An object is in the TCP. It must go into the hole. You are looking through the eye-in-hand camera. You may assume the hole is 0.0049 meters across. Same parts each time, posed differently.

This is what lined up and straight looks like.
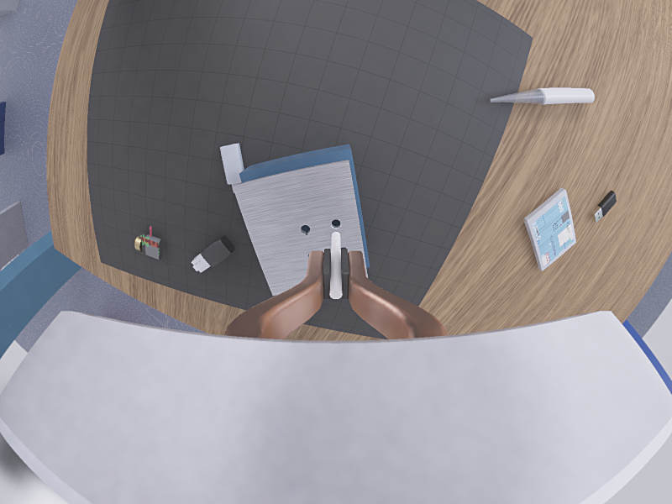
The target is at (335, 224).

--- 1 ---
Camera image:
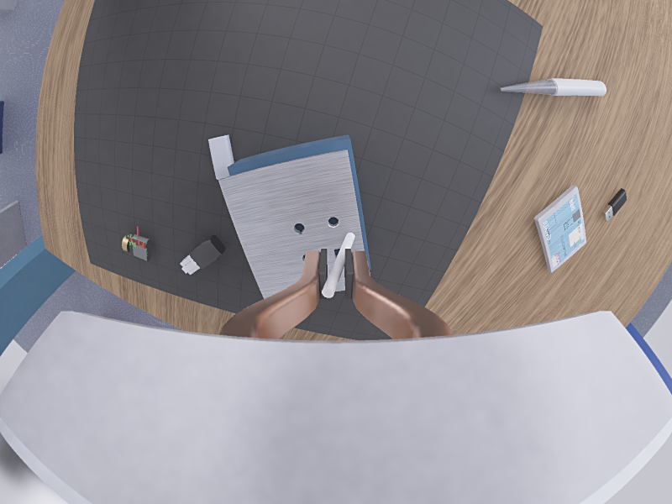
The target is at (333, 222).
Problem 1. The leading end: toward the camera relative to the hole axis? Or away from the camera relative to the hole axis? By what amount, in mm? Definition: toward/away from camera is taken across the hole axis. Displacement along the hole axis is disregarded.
away, 7.6 mm
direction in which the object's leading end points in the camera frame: [0.22, -0.49, 0.85]

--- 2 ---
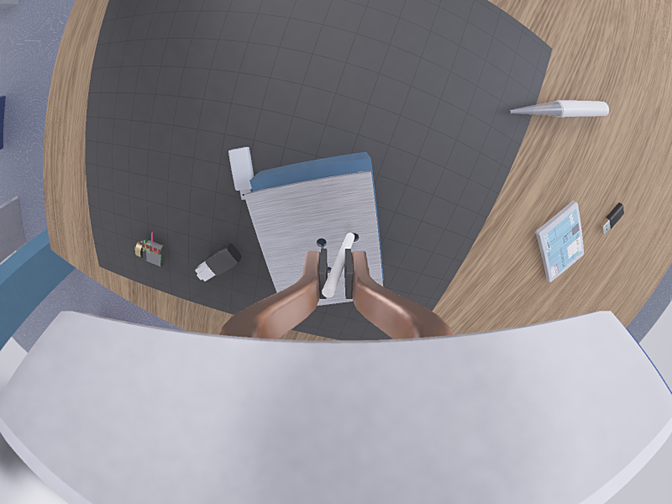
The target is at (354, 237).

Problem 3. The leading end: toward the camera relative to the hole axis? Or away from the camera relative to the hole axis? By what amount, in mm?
toward, 3.0 mm
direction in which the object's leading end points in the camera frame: [0.22, -0.48, 0.85]

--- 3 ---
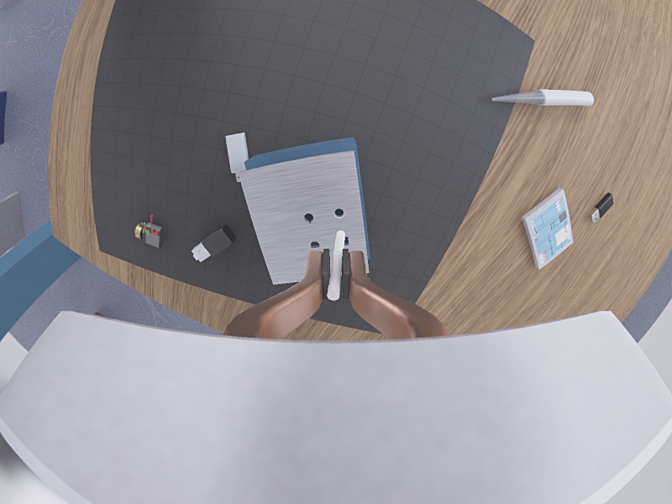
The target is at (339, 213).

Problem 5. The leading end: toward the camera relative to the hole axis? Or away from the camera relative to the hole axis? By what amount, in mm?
away, 3.7 mm
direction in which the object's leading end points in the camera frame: [0.07, -0.53, 0.85]

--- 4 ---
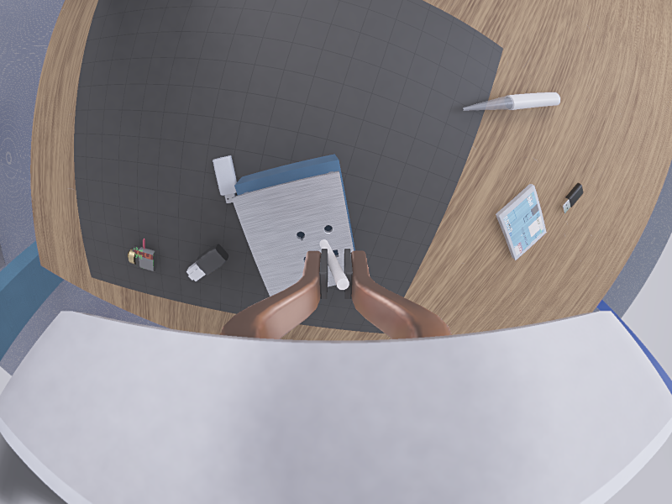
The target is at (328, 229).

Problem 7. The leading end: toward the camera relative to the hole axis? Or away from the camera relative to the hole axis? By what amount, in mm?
toward, 5.1 mm
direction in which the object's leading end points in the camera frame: [-0.19, -0.34, 0.92]
